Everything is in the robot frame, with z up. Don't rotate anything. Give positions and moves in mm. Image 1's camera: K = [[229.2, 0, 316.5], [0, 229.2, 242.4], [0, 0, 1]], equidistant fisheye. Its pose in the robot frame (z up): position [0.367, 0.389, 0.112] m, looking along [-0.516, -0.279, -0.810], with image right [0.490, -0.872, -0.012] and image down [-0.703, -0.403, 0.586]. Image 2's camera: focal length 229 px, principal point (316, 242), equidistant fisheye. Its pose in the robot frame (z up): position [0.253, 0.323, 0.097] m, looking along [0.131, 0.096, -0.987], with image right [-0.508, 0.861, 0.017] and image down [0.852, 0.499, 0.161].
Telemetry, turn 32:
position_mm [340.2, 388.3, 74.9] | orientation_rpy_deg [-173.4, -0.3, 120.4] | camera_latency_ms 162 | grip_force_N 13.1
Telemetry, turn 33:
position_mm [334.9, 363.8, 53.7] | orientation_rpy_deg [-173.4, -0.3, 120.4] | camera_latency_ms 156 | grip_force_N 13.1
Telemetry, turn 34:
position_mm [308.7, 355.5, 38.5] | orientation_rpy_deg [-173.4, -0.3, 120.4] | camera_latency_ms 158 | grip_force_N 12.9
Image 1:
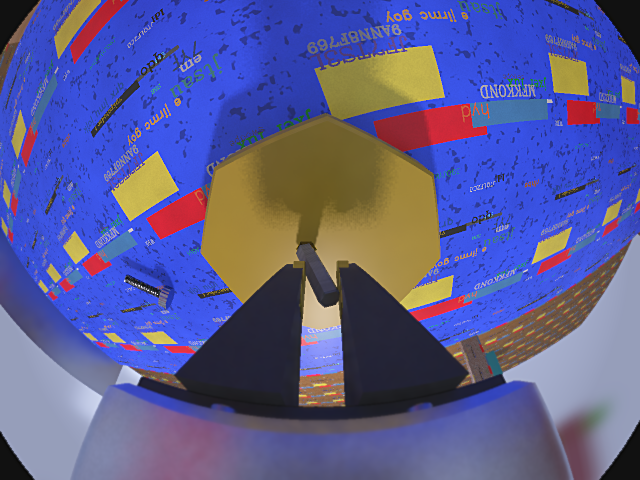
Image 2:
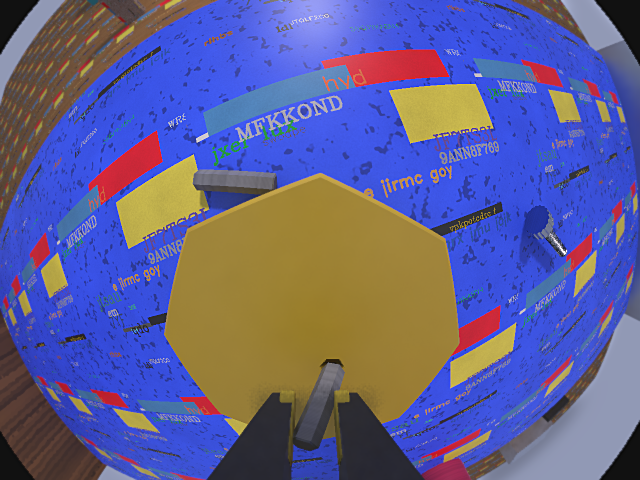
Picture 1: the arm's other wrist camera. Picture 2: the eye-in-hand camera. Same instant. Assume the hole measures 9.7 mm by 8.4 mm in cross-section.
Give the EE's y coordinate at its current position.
355.5
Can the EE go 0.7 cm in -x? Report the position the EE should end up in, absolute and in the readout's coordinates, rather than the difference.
[301.7, 355.5, 38.5]
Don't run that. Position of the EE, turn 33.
[334.9, 363.8, 53.7]
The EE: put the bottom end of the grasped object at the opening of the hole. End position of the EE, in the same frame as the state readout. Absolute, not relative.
[309.1, 355.0, 37.1]
